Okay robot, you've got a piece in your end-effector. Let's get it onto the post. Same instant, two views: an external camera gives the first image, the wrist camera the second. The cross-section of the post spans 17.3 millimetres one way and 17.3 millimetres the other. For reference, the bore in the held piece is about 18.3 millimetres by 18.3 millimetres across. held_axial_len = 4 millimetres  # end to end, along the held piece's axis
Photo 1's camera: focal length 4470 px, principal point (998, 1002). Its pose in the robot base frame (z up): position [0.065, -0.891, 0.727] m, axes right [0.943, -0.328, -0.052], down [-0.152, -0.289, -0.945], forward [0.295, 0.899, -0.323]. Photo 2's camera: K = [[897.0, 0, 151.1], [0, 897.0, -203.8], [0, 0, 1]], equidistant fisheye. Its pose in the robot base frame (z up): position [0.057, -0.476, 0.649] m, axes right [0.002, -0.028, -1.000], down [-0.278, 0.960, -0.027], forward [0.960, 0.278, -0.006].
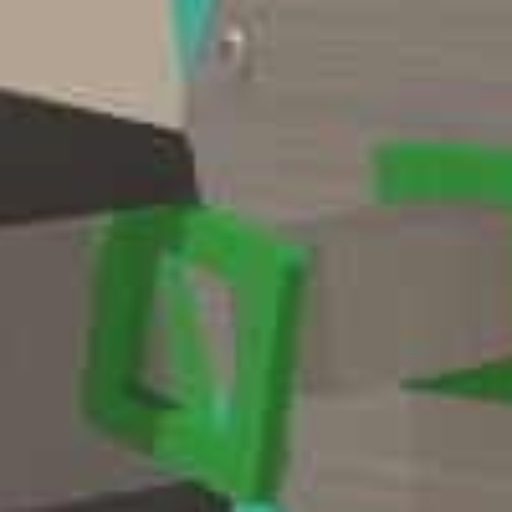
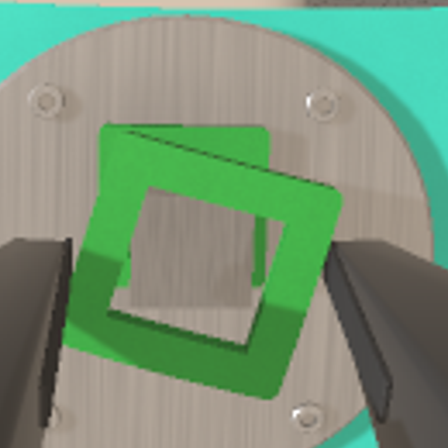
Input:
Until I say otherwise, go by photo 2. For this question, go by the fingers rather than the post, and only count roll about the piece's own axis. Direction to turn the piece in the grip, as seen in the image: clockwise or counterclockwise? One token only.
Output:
counterclockwise
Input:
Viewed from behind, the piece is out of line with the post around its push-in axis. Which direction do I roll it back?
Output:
Counterclockwise
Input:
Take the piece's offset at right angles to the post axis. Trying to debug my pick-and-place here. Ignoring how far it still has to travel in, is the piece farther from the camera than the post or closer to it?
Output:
Closer
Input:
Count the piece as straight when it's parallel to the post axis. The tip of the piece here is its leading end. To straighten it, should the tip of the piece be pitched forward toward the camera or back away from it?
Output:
The tip should be pitched forward toward the camera.
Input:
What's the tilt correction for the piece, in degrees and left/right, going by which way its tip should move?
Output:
2.3° left
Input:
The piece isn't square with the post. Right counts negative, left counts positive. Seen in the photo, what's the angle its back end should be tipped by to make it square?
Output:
-2.3°
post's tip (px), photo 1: (280, 316)
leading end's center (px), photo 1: (206, 336)
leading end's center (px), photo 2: (197, 264)
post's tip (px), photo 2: (192, 253)
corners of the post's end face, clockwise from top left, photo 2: (132, 194), (255, 195), (250, 308), (129, 308)
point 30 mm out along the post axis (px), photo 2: (207, 324)
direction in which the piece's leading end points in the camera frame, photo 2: [0.04, 0.28, 0.96]
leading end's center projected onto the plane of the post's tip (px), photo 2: (192, 241)
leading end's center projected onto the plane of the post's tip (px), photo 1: (291, 317)
